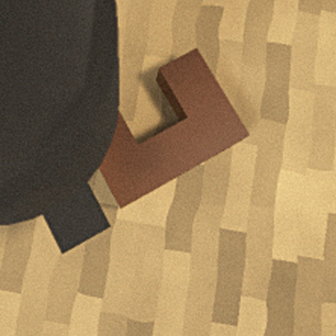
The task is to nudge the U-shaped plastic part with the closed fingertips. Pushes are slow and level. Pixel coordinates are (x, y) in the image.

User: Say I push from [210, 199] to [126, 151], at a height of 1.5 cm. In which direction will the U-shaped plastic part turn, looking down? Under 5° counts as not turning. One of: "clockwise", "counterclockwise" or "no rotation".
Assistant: clockwise

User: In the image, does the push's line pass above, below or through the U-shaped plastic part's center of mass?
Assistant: Below it

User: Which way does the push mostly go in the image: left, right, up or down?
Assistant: left
